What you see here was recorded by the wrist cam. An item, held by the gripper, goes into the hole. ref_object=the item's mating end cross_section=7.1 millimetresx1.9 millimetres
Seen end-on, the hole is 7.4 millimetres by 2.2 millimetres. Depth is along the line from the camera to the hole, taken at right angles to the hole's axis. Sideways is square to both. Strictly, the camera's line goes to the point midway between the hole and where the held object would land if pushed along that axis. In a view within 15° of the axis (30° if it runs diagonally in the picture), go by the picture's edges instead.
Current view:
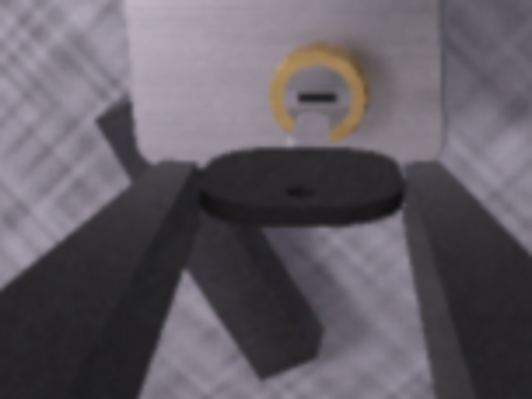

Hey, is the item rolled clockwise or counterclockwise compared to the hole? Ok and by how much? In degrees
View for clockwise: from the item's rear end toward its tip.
Clockwise, 3°
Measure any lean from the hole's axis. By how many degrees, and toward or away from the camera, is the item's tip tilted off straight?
6 degrees, away from the camera.
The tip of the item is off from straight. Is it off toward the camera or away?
away
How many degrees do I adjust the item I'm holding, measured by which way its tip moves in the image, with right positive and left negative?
4°
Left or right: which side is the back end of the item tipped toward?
Right
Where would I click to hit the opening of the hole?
(317, 98)
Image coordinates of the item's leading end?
(308, 117)
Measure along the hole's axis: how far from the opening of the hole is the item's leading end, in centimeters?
1.3 cm
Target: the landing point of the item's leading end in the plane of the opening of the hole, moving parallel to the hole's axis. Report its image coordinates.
(317, 98)
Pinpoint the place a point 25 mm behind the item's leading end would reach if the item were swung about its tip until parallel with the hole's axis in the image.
(286, 166)
